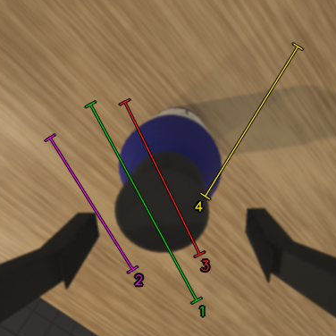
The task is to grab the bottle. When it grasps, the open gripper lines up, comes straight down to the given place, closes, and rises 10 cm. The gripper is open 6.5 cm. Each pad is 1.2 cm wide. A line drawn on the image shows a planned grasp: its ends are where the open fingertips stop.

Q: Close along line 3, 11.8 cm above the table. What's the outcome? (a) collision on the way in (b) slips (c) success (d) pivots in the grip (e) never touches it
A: c
